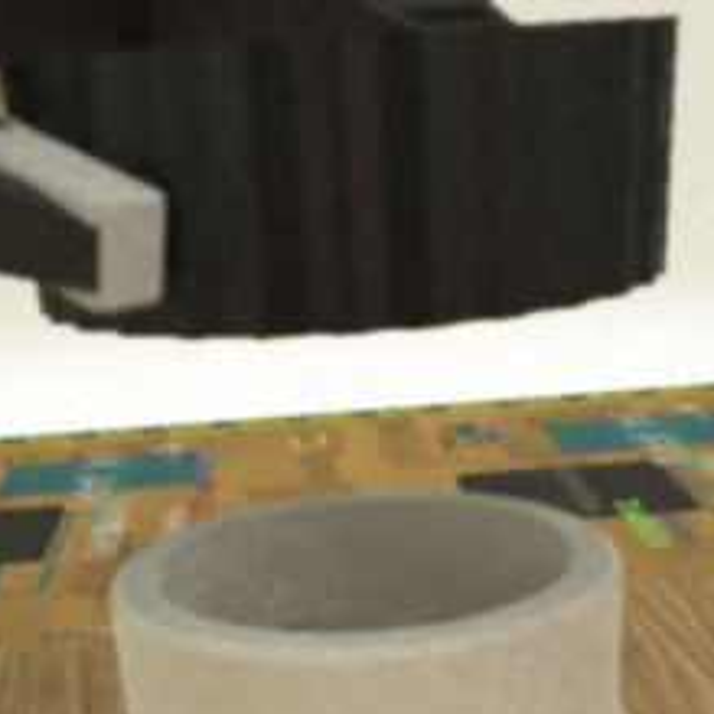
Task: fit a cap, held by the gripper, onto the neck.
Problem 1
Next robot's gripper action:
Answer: It's lined up and straight, so guide it straight on.
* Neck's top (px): (364, 557)
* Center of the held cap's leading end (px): (351, 284)
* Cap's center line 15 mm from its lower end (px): (339, 86)
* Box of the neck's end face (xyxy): [119, 490, 612, 648]
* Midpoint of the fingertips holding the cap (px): (425, 205)
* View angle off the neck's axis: 72.5 degrees
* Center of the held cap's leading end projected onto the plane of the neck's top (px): (367, 556)
